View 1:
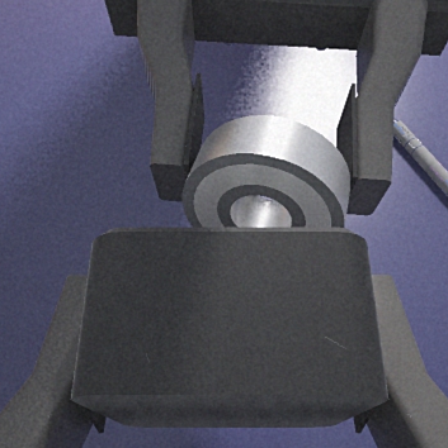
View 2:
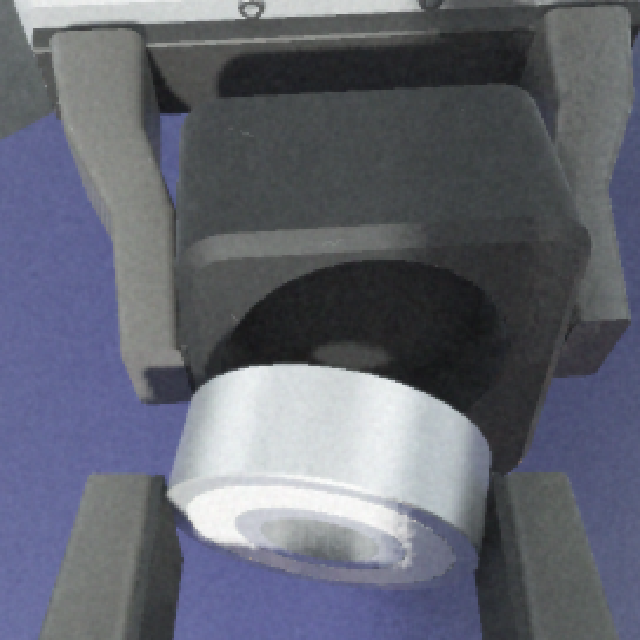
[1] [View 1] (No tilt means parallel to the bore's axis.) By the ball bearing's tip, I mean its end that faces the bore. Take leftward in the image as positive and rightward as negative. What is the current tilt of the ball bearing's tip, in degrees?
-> 14°
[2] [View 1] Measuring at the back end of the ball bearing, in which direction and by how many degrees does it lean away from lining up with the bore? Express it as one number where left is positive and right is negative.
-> -14°
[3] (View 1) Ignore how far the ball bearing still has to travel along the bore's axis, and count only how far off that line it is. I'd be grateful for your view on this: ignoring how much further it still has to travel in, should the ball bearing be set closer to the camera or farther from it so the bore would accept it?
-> farther
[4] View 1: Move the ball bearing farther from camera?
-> Yes
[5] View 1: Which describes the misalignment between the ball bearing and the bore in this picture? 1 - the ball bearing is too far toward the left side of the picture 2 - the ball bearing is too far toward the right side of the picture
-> 2
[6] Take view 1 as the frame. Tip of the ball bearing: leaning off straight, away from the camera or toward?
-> Toward
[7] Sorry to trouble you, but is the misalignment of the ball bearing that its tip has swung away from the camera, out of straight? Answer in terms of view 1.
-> No
